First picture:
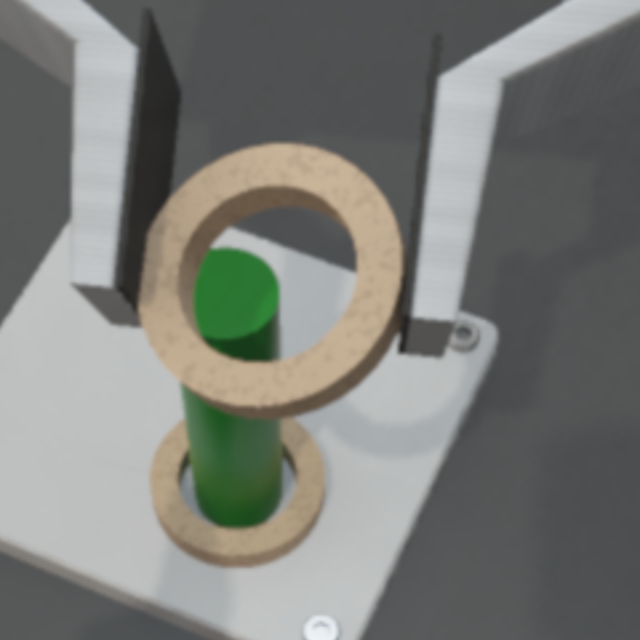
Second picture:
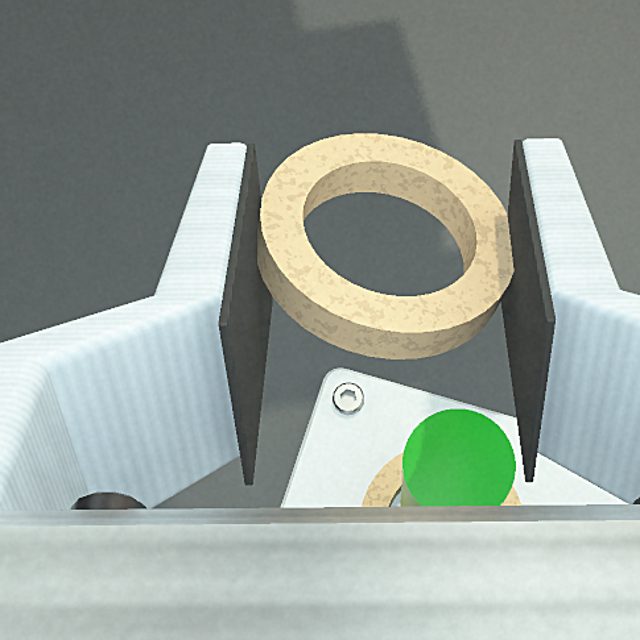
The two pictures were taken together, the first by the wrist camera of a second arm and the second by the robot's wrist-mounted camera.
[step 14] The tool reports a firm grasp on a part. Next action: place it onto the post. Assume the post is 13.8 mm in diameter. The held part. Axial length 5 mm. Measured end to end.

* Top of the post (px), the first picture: (224, 292)
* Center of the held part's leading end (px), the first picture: (279, 291)
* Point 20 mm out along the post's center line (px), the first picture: (216, 181)
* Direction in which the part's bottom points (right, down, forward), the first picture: [0.25, 0.17, 0.95]
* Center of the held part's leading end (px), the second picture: (380, 255)
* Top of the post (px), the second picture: (459, 463)
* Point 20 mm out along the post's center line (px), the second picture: (470, 422)
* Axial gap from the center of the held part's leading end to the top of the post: 24 mm
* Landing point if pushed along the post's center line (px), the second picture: (382, 331)
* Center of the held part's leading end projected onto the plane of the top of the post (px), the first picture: (280, 418)
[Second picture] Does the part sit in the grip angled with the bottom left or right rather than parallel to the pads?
Left
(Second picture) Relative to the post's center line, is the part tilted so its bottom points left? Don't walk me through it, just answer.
Yes
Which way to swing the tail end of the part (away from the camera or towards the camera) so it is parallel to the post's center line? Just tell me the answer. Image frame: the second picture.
Towards
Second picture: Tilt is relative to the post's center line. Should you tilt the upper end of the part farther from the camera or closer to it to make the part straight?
closer
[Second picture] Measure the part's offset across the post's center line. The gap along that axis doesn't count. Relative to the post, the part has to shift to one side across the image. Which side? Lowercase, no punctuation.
right
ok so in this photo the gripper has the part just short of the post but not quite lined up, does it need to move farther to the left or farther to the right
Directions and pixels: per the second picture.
farther to the right
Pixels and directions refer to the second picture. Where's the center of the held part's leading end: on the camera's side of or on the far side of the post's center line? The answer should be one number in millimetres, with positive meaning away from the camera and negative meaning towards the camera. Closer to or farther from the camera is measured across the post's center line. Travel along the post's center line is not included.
16
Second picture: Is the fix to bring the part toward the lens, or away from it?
Toward the lens, 16 mm.
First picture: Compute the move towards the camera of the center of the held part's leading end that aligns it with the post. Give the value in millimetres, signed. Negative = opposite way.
-18
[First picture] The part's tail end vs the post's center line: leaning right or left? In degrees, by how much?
Left, 15°
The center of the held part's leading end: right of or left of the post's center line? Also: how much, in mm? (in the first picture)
Right, 6 mm
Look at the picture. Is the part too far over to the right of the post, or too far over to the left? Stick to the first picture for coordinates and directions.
right
